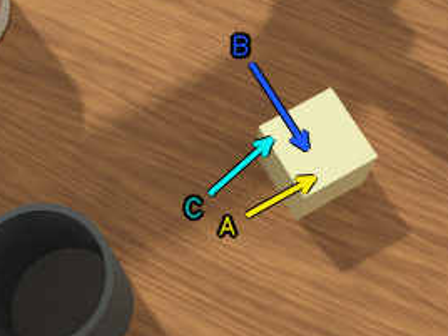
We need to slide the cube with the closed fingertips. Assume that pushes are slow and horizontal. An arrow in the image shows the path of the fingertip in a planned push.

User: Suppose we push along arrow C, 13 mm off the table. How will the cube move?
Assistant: It slides, and turns clockwise by about 35° (seen from above).
